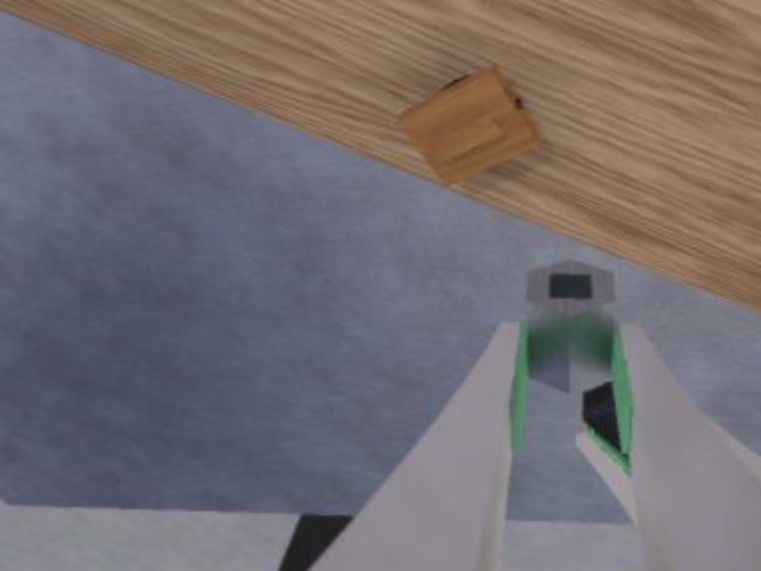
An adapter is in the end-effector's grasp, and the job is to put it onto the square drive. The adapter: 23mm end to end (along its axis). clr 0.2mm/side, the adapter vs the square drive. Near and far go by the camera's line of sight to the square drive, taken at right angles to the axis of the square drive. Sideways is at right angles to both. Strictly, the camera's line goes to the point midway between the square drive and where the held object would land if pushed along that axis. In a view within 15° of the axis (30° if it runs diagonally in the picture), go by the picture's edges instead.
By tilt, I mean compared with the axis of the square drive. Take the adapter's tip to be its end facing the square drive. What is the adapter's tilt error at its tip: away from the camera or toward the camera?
The tip is off by 15° away from the camera.
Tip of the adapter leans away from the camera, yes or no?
Yes
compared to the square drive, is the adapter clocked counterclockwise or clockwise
counterclockwise
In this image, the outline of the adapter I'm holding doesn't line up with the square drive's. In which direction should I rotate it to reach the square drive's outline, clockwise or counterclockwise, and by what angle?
Clockwise, 4°.
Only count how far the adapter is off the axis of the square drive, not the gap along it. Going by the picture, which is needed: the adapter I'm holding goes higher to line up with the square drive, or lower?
lower
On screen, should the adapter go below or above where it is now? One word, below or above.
below
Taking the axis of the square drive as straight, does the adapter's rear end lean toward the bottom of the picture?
no
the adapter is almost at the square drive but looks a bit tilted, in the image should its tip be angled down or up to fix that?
its tip should be angled up.
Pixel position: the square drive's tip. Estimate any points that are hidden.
x=594, y=397
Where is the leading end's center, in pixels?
x=569, y=363
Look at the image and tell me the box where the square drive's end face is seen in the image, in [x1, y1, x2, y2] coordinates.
[581, 380, 607, 415]
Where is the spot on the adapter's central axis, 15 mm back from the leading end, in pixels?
x=569, y=314
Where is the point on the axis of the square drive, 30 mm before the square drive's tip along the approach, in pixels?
x=520, y=331
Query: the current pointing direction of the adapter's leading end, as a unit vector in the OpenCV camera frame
[0.03, 0.80, 0.59]
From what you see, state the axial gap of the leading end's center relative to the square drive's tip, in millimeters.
12.7
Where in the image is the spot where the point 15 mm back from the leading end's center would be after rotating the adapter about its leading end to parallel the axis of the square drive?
x=531, y=328
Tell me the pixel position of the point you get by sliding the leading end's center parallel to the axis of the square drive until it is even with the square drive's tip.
x=598, y=389
